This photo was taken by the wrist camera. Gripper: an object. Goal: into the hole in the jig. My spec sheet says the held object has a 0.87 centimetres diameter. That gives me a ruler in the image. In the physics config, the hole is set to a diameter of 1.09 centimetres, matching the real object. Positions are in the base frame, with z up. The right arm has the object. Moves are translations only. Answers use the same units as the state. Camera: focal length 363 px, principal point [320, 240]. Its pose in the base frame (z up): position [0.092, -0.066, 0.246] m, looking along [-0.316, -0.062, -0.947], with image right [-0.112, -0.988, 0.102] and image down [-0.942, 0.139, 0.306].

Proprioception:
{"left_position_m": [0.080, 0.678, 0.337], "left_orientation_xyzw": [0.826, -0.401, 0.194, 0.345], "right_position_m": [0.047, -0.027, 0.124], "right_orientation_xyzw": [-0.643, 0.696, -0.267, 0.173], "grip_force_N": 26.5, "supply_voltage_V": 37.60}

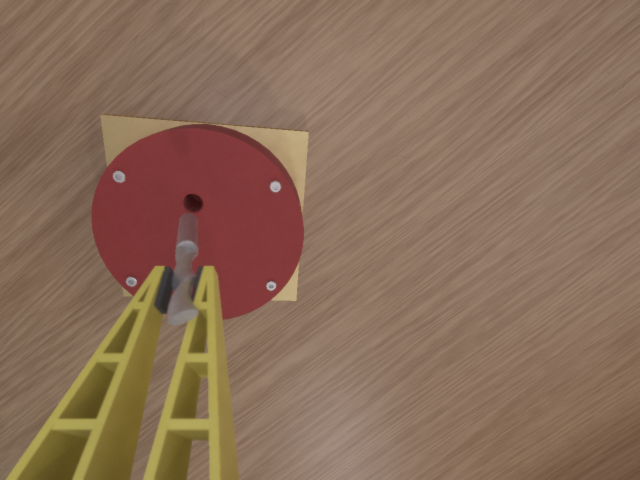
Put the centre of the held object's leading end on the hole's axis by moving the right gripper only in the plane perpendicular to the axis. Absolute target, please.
[0.049, -0.023, 0.124]
